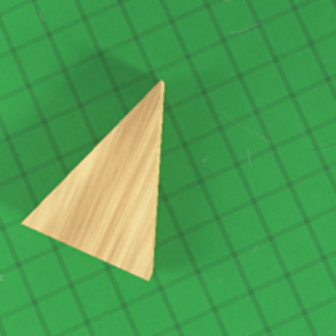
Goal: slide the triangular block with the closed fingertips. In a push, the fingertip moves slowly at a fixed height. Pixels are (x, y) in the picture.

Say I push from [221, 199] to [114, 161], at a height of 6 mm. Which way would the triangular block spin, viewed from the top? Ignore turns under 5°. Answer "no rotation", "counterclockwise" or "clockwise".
counterclockwise
